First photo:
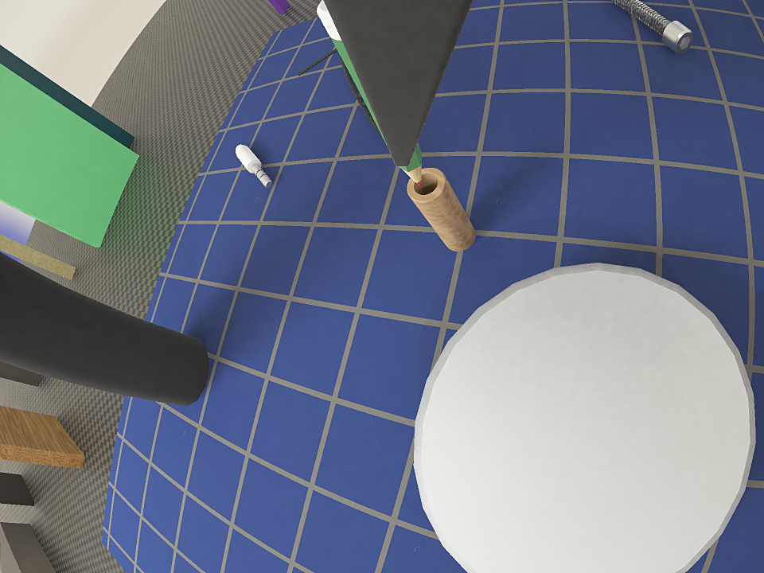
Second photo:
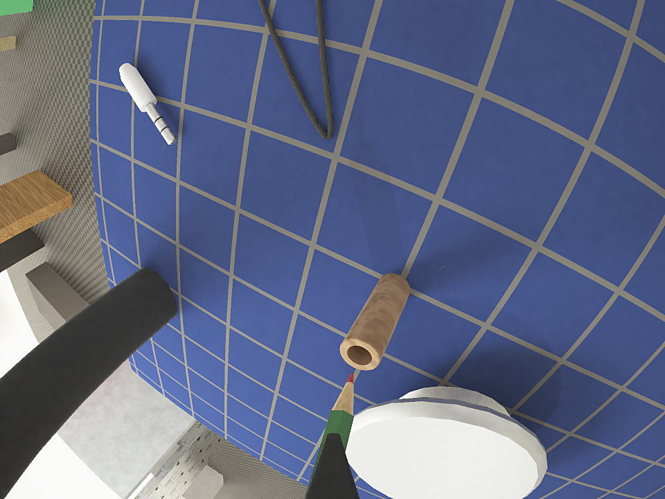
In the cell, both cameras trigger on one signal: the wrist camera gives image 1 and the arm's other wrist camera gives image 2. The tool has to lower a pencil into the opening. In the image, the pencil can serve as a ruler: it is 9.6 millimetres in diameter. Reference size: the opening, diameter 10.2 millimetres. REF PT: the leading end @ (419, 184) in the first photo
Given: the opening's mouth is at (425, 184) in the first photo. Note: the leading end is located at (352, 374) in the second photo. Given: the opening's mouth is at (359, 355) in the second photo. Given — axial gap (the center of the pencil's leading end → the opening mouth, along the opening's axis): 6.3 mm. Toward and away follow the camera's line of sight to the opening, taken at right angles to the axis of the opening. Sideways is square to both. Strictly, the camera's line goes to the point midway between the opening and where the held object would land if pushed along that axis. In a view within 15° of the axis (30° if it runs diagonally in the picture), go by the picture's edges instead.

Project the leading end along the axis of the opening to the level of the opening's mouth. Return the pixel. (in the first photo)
(425, 193)

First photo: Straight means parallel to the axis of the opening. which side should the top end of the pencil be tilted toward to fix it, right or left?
left

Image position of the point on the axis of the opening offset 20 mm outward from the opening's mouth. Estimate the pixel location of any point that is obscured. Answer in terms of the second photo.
(339, 393)

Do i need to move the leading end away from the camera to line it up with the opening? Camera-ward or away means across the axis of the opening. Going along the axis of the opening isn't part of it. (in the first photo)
yes

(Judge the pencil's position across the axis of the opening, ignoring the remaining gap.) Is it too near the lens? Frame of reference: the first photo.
Yes

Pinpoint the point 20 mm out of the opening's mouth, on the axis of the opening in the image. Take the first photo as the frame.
(406, 155)

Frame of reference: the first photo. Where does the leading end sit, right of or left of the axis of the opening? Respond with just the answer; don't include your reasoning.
left

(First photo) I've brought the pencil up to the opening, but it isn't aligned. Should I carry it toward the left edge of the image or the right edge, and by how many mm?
The right edge, 2.1 mm

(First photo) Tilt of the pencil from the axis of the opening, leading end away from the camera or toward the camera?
away

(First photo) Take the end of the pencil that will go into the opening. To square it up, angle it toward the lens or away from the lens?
Toward the lens

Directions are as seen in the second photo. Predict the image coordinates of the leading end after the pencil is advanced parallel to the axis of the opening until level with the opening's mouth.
(358, 363)

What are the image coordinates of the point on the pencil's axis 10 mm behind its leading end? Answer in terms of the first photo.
(414, 172)

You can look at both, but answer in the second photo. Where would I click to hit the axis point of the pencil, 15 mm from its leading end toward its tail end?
(343, 407)

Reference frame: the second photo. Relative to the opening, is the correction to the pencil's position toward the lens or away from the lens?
Toward the lens

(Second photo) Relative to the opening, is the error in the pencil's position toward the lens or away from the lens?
Away from the lens

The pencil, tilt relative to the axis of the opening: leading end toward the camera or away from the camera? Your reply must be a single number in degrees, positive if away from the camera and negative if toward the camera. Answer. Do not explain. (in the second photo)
-4

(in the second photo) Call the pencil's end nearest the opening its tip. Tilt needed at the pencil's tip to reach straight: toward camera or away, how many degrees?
Away, 4°
